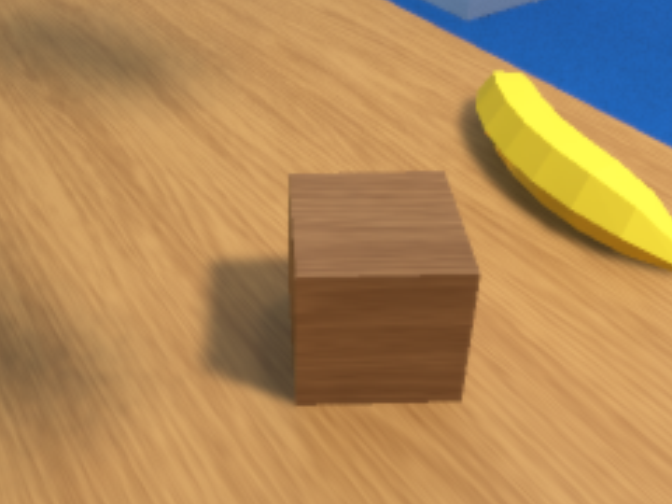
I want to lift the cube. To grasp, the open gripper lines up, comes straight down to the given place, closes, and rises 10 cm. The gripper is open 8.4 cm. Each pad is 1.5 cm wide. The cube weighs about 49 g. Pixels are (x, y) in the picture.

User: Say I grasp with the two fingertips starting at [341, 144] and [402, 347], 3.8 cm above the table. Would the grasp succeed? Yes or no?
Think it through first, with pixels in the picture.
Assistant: Way in: clear.
The fingers overlap it by 0.5 cm from their tips.
Width at the pads: 4.3 cm
Once gripped, the pads press on it head-on.
Weight: about 49 g
Center of mass: [372, 284], 0.2 cm horizontally from the middle of where it's gripped
The pads can hold that.
Answer: Yes
